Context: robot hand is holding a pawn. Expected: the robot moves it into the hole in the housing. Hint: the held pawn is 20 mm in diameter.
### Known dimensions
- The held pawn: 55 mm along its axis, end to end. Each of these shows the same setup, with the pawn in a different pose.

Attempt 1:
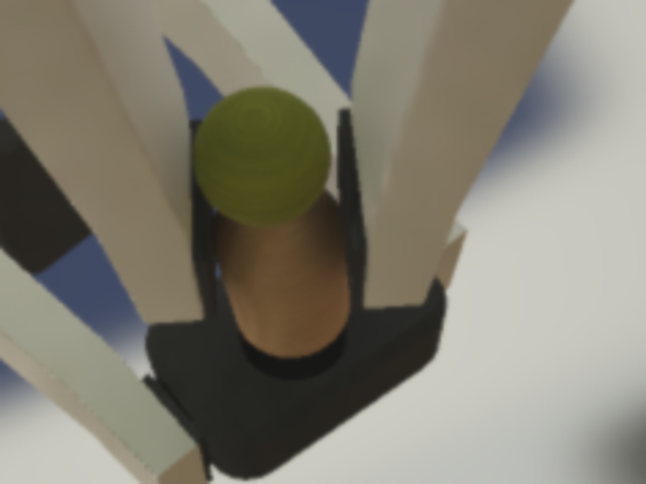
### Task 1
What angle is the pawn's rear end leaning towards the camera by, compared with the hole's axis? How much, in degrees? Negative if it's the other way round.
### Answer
7
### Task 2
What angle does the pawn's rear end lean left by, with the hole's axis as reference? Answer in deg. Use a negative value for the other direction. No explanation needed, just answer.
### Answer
3

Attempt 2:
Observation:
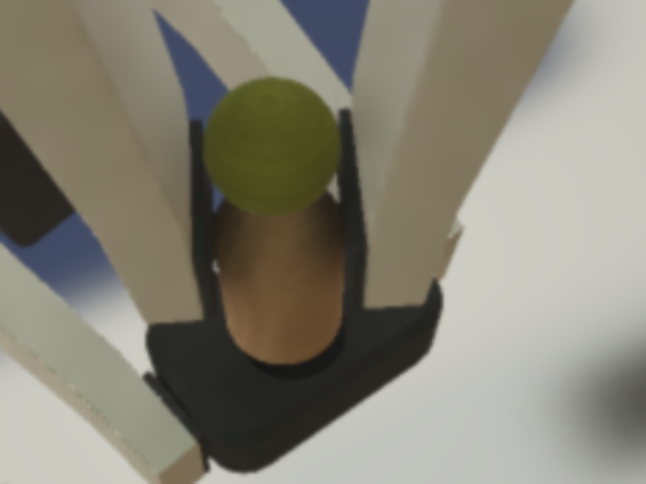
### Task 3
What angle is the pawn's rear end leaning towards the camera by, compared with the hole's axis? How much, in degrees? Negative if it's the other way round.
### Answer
0
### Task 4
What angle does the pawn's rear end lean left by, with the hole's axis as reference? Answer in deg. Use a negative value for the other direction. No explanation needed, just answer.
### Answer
1

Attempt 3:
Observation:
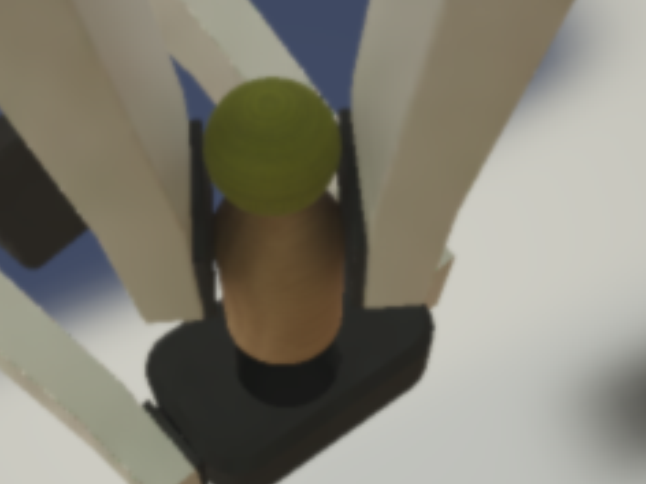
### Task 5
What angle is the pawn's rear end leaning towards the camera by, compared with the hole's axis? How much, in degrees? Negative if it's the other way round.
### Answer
0
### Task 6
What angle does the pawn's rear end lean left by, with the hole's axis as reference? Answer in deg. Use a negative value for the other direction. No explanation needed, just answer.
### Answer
0

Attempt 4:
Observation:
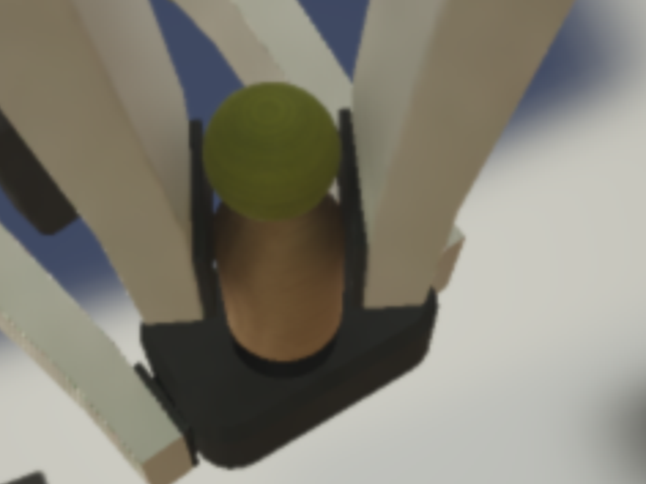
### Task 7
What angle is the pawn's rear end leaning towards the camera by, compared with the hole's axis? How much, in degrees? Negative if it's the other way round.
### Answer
2
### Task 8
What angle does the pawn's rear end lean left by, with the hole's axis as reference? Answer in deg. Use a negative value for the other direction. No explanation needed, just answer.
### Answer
0

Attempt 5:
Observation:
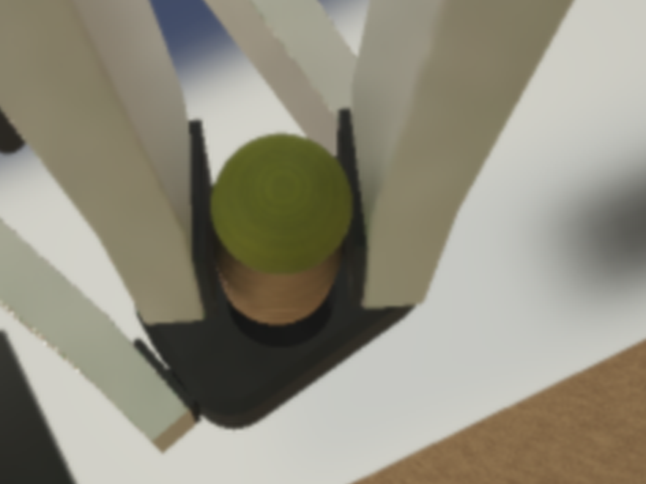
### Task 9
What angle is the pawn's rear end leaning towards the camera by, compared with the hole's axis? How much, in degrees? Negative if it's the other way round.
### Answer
10
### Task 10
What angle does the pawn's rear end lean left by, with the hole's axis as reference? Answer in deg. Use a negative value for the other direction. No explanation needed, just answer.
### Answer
-1
